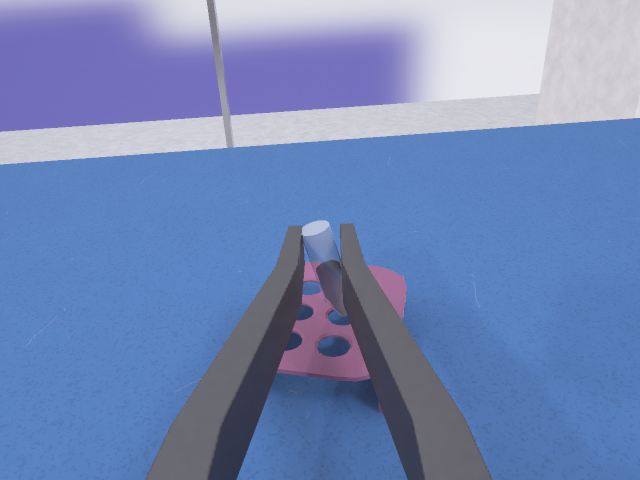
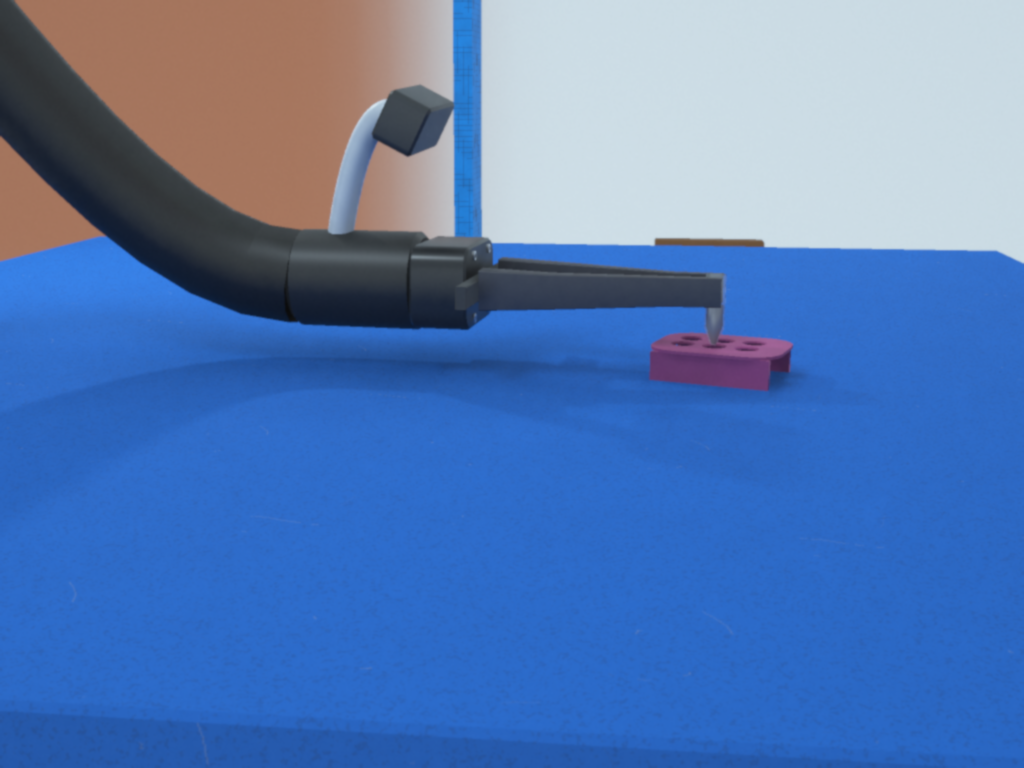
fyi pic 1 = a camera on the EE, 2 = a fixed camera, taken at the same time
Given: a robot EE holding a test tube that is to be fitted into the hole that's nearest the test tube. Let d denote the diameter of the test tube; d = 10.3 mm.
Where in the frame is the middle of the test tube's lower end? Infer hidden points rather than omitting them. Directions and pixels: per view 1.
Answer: [344, 314]
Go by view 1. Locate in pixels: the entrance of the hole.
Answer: [342, 314]
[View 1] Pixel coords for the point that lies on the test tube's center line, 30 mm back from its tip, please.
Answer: [320, 245]
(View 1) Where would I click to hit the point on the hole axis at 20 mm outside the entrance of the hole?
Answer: [341, 268]
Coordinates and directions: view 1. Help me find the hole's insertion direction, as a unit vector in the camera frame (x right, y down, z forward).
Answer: [0.06, 0.89, 0.45]
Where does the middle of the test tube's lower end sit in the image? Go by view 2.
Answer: [713, 345]
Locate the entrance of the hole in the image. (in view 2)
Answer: [714, 346]
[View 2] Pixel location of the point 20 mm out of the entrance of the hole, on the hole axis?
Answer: [715, 308]
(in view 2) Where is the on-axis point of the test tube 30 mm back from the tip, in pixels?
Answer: [715, 287]
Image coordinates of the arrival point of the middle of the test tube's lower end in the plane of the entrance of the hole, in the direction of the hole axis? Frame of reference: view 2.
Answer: [713, 346]
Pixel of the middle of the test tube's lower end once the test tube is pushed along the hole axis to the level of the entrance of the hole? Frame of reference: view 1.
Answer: [344, 315]
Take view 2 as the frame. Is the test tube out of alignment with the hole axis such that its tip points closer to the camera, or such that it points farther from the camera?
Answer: Closer
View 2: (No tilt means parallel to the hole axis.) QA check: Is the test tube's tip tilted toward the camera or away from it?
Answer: The tip is tilted 14° toward the camera.
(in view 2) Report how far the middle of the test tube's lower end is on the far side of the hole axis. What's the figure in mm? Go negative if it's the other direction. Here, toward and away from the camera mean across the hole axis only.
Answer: -0.4
